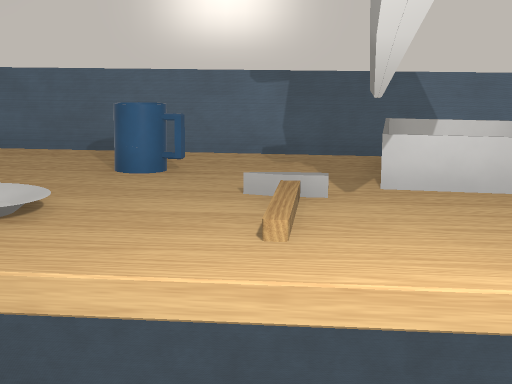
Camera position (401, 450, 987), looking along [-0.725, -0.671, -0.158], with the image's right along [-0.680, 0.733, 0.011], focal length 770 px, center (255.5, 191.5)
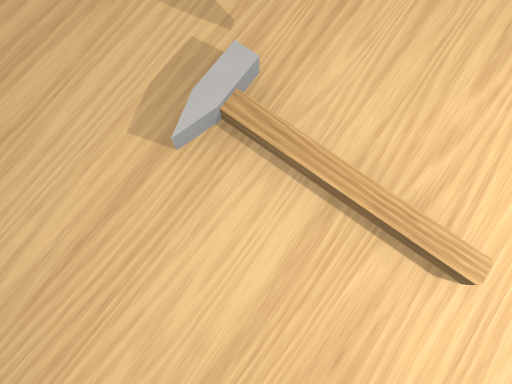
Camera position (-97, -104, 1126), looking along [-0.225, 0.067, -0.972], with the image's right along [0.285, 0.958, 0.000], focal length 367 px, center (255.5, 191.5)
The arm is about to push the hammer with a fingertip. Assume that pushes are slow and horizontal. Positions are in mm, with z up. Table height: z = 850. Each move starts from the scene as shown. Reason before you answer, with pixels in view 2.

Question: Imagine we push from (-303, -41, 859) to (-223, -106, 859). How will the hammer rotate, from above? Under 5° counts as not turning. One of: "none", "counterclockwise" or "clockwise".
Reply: Center of mass: (235, 103)
Path: (257, 17) to (208, 121)
Looking along the push, its line passes 14 mm right of the center of mass.
Pushing on the right turns it counterclockwise.
Answer: counterclockwise

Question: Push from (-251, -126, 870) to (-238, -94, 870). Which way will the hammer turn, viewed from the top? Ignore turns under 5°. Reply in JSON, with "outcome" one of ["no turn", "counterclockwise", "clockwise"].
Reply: Center of mass: (235, 103)
Path: (171, 91) to (216, 95)
Looking along the push, its line passes 1 mm left of the center of mass.
That leaves almost no lever to turn it.
Answer: {"outcome": "no turn"}

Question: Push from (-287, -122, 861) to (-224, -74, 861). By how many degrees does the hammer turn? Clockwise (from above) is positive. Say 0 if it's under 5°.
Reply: Center of mass: (235, 103)
Path: (168, 56) to (245, 109)
Looking along the push, its line passes 1 mm left of the center of mass.
That leaves almost no lever to turn it.
Answer: 0
